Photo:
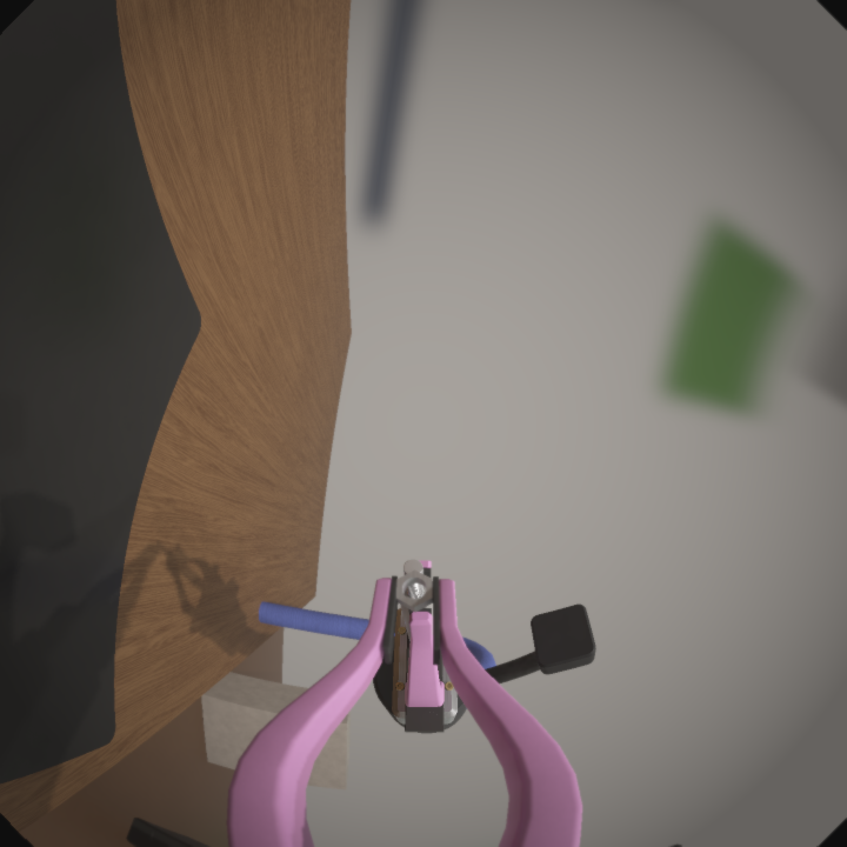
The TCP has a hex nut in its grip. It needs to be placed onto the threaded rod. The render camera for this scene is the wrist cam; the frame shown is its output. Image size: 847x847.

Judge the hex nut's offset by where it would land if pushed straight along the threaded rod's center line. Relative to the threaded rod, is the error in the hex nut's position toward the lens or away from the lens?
Toward the lens
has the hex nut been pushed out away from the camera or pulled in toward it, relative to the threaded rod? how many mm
pulled in toward the camera, 8.8 mm
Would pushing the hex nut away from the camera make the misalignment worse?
No
